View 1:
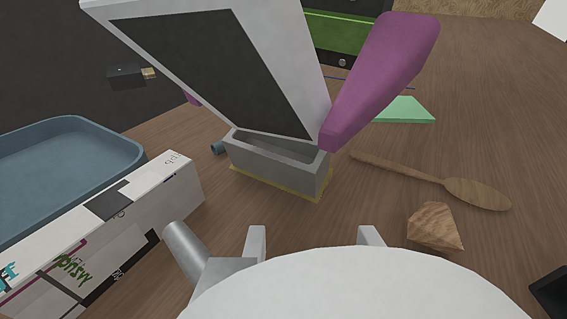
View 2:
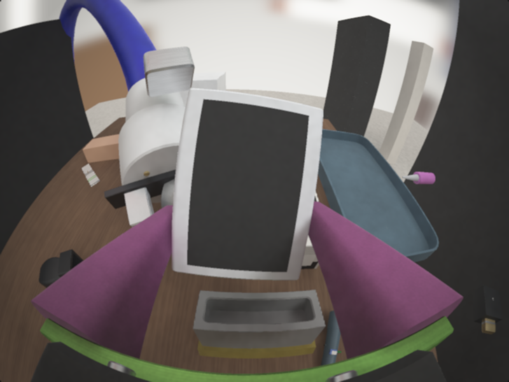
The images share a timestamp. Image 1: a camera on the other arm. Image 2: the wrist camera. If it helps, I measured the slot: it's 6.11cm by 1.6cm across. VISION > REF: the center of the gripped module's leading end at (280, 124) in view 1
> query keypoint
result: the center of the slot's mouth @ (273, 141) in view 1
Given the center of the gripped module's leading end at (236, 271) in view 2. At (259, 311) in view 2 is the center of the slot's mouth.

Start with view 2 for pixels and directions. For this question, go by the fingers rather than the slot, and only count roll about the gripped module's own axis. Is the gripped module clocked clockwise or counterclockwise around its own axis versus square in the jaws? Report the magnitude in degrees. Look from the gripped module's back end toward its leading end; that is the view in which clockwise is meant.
6° counterclockwise

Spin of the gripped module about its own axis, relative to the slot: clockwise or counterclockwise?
counterclockwise

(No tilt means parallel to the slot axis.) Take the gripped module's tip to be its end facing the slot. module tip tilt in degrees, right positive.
-5

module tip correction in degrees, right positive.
5

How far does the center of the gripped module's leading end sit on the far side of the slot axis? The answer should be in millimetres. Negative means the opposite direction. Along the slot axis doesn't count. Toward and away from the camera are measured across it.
7.1

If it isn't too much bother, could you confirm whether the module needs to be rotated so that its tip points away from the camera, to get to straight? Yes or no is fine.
Yes
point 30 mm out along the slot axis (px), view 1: (266, 106)
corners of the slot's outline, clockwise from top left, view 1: (243, 122), (320, 146), (310, 164), (231, 137)
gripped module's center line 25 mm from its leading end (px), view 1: (260, 100)
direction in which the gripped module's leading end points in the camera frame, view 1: [0.35, 0.31, 0.88]
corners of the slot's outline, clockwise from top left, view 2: (207, 297), (309, 296), (315, 319), (203, 321)
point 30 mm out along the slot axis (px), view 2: (263, 280)
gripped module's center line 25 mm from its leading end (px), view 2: (241, 222)
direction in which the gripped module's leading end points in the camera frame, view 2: [-0.12, 0.99, 0.08]
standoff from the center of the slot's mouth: 26.9 mm
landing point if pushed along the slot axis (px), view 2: (237, 299)
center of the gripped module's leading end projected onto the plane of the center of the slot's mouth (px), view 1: (285, 155)
